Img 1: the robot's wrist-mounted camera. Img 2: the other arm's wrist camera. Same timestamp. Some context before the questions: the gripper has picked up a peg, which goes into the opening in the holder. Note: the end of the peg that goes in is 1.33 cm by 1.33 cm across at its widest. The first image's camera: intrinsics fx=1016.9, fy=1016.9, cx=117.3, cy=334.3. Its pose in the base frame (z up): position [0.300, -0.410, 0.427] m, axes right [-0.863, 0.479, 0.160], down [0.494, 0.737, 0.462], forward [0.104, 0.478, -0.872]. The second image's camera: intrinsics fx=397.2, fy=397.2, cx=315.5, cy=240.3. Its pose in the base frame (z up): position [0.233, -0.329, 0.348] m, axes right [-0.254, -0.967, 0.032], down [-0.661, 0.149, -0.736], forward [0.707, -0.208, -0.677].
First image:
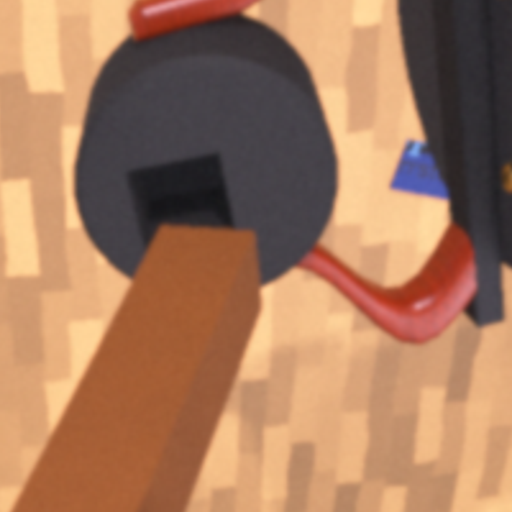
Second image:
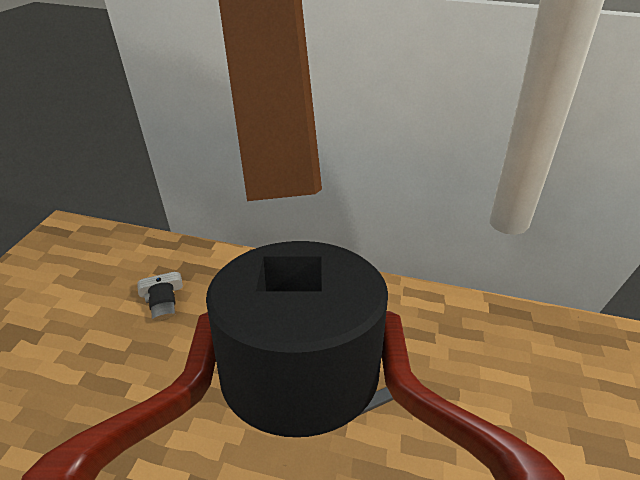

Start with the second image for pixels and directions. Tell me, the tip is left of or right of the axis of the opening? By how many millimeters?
0 mm
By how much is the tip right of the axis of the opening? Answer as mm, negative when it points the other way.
0
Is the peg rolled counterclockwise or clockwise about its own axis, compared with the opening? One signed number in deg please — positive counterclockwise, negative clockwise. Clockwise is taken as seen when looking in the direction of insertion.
-5
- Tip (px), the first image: (212, 266)
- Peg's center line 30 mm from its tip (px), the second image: (267, 40)
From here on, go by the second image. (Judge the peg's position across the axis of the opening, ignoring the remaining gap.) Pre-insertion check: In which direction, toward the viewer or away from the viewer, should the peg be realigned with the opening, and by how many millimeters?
Away from the viewer, 5 mm
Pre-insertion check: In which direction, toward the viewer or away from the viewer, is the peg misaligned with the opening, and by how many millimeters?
Toward the viewer, 5 mm
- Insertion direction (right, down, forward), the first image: [0.05, -0.54, 0.84]
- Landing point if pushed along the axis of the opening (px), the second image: (290, 283)
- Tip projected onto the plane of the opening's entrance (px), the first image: (209, 198)
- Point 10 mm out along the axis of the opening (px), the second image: (289, 236)
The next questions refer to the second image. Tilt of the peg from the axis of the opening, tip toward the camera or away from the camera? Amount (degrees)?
Toward, 19 degrees
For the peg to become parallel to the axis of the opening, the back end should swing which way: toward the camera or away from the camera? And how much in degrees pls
Toward, 19 degrees
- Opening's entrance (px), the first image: (181, 205)
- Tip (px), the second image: (287, 195)
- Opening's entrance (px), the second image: (290, 272)
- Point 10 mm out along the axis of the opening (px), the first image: (181, 233)
